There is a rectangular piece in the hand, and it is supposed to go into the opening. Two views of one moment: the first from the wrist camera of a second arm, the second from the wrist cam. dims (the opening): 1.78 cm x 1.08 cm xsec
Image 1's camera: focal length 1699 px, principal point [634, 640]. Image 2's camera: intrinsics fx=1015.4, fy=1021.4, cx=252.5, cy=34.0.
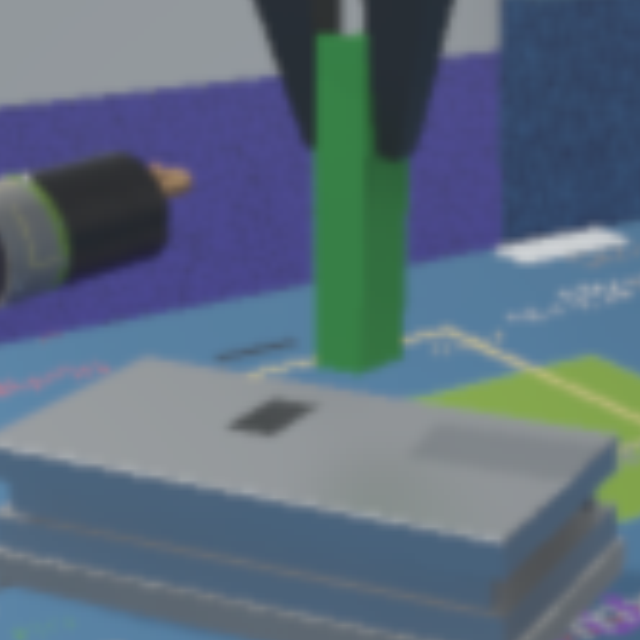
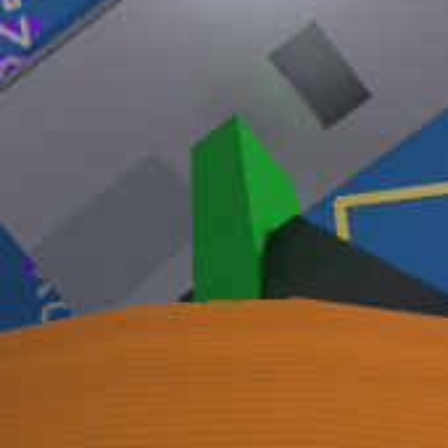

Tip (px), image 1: [359, 362]
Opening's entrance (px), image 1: [272, 416]
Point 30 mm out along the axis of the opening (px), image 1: [259, 264]
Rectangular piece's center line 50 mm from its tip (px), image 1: [364, 83]
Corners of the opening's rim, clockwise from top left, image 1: [223, 427], [272, 398], [320, 406], [272, 436]
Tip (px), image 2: [243, 166]
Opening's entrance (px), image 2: [319, 76]
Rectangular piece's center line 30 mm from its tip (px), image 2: [254, 248]
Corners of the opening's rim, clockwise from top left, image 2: [267, 55], [314, 20], [372, 96], [324, 131]
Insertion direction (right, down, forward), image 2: [0.00, -0.17, 0.99]
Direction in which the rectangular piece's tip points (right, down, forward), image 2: [-0.06, -0.27, 0.96]
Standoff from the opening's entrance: 13 mm
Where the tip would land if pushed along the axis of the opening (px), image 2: [243, 145]
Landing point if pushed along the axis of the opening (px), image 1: [363, 428]
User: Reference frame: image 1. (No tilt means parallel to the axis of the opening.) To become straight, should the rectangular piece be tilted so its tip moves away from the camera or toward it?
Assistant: It should be tilted so its tip moves away from the camera.
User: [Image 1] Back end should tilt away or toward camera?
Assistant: toward
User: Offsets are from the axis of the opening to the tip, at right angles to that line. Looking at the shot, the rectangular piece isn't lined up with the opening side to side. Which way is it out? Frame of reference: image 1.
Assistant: Right
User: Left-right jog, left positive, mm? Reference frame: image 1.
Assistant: 17 mm
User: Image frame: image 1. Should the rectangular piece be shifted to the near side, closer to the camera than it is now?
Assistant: No
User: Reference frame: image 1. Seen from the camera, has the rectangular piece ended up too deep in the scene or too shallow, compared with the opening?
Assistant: Too shallow
